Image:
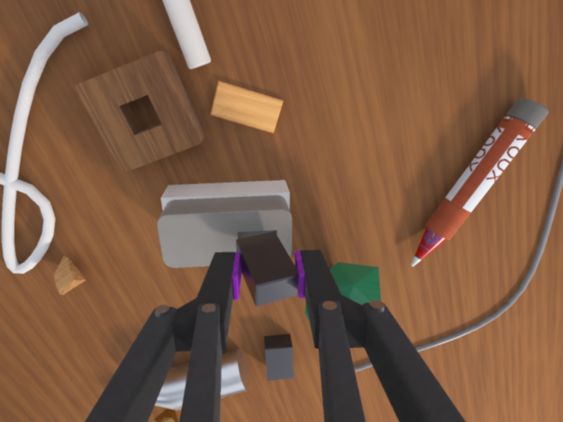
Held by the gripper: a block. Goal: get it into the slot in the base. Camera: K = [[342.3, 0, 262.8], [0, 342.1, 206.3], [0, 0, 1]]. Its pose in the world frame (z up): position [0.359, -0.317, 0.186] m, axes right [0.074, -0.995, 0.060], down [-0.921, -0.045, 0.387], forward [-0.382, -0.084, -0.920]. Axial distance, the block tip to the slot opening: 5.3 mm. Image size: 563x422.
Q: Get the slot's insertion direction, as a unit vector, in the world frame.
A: [0.00, 0.00, -1.00]
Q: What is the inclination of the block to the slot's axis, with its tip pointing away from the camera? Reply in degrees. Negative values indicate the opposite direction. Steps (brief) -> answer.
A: Tip at [255, 244]
20 mm back along its center line: [269, 274]
If it were straight, that would be at [257, 268]
The difference has a component of 9.0 px farther from the camera
At about 2.0 px/mm, that's 9.0 / 2.0 = 4.5 mm
Its tail end leans asin(4.5 / 20) = 13° that way, so its tip points closer to the camera
Final answer: -13
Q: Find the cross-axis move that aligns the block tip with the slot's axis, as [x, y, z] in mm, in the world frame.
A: [-2.0, -1.5, 0.0]
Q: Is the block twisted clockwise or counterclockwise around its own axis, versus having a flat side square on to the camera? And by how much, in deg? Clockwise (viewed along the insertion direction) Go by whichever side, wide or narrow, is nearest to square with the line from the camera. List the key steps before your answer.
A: Across its tip, its midline runs from [237, 248] to [272, 241]
Square to the camera, that would run from [238, 253] to [271, 236]
So it's rolled about 20° clockwise
Final answer: clockwise, 20 degrees
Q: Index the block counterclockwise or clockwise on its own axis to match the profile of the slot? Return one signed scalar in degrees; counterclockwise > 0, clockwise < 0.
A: 0
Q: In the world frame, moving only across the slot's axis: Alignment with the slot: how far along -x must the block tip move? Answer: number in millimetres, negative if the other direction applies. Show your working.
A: Move right ≈ 1.2 mm, along [0.14, -0.99, 0.00]
Move farther from the camera ≈ 2.2 mm, along [-0.99, -0.14, 0.00]
x: 1.2 × 0.14 + 2.2 × -0.99 = -2.0 mm
Final answer: +2.0
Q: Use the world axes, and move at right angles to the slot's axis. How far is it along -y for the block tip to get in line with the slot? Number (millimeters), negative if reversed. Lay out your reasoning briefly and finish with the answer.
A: Move right ≈ 1.2 mm, along [0.14, -0.99, 0.00]
Move farther from the camera ≈ 2.2 mm, along [-0.99, -0.14, 0.00]
y: 1.2 × -0.99 + 2.2 × -0.14 = -1.5 mm
Final answer: +1.5
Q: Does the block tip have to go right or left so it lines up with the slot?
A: right
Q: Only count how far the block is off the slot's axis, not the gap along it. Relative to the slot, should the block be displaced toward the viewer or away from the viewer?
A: Away from the viewer
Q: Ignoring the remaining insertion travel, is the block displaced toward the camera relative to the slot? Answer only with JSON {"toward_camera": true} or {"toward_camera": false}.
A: {"toward_camera": true}
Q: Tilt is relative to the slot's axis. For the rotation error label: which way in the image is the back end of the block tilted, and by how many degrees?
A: Right, 15°
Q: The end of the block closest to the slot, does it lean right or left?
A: It leans left.
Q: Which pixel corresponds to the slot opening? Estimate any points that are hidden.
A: [257, 243]
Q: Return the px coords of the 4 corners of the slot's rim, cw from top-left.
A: [236, 232], [277, 230], [277, 254], [238, 256]
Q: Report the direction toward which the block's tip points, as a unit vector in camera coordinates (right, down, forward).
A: [-0.33, -0.55, 0.77]
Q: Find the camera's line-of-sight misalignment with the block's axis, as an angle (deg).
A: 45 degrees
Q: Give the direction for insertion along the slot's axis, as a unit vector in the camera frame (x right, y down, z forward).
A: [-0.06, -0.39, 0.92]
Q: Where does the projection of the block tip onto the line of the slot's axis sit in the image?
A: [258, 248]
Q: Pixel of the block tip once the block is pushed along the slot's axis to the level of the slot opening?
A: [254, 239]
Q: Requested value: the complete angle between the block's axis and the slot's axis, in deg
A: 20 degrees
